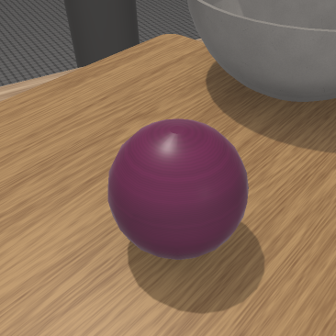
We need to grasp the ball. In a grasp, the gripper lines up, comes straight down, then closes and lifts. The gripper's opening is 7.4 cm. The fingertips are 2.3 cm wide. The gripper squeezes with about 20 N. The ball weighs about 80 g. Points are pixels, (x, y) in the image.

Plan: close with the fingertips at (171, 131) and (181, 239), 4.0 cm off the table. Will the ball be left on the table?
No
